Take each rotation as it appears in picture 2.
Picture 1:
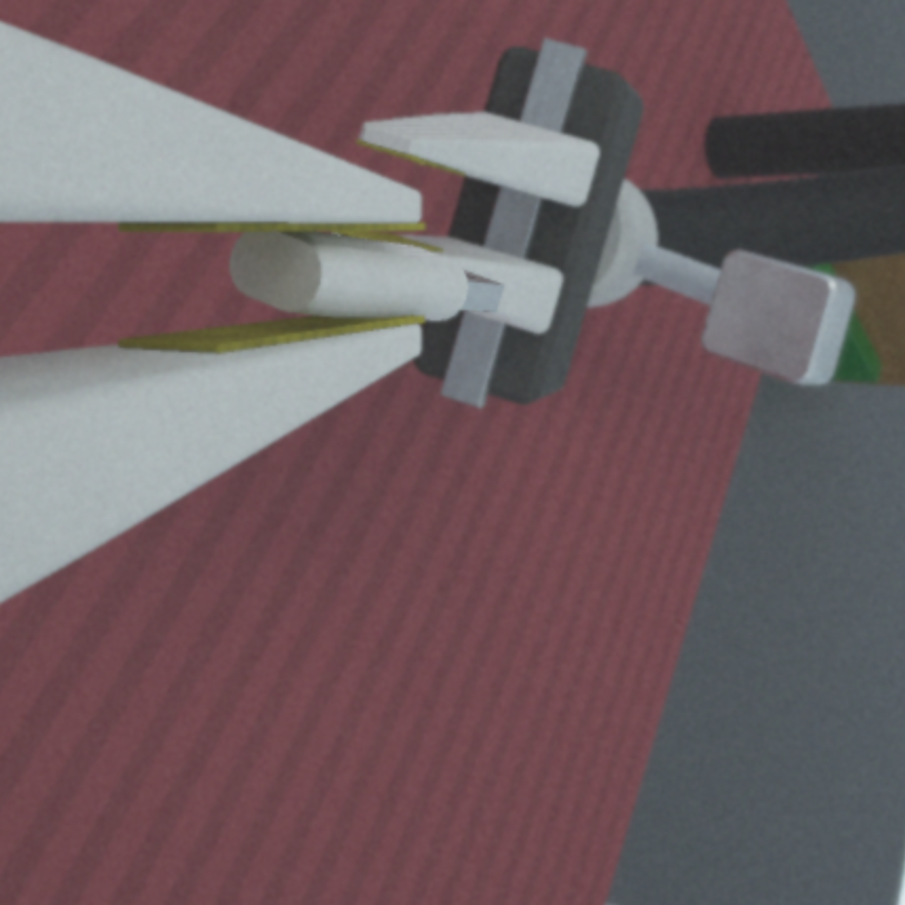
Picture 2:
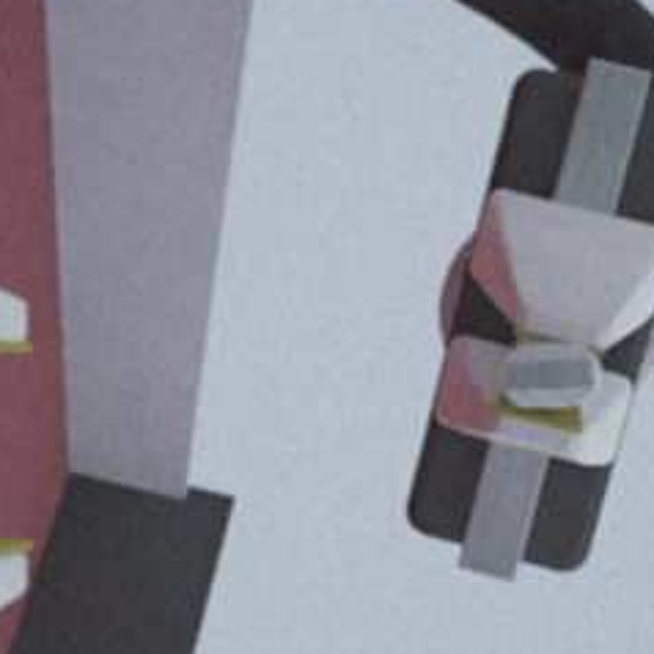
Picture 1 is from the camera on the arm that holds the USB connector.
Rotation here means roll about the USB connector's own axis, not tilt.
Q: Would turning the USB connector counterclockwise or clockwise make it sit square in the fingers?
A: Clockwise
